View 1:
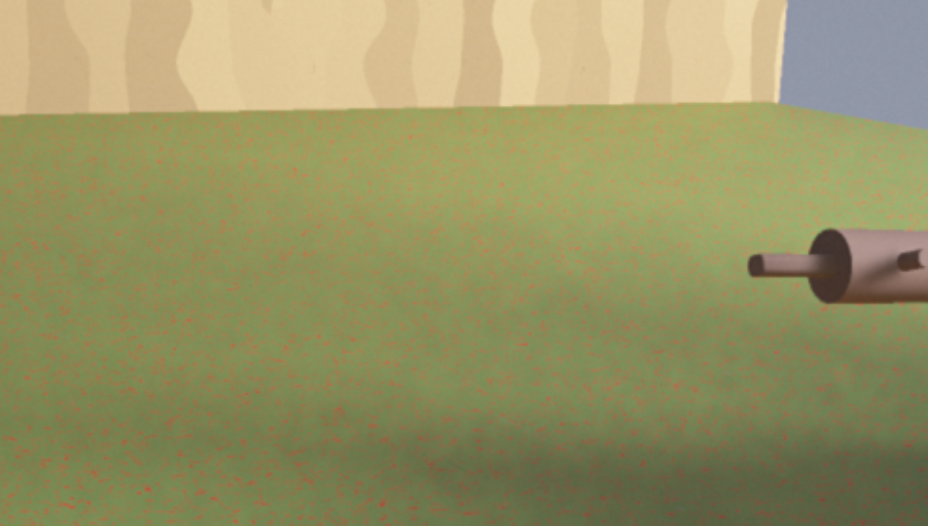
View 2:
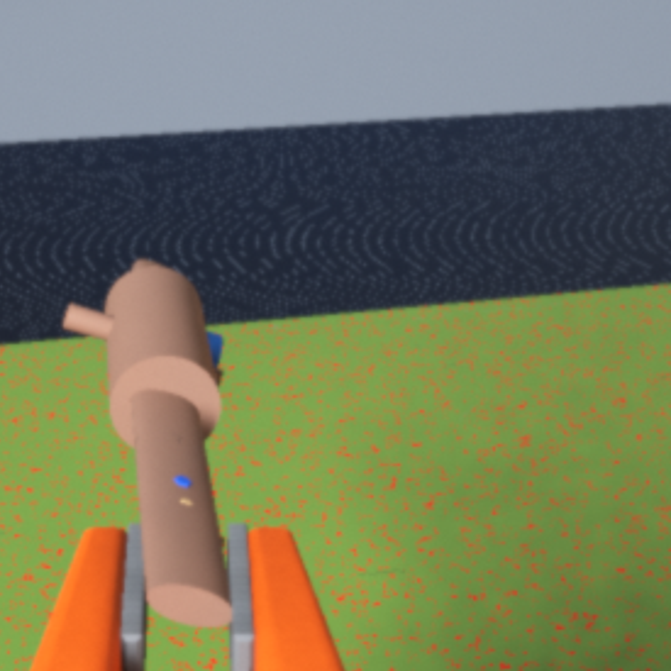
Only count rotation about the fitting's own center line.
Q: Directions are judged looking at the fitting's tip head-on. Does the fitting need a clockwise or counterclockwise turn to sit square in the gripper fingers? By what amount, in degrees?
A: 19° clockwise
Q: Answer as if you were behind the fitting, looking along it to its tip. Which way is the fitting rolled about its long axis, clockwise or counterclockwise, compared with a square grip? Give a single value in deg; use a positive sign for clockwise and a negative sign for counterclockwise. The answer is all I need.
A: 19
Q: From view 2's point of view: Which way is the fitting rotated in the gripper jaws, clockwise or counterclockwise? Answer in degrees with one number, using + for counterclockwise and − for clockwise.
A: -19
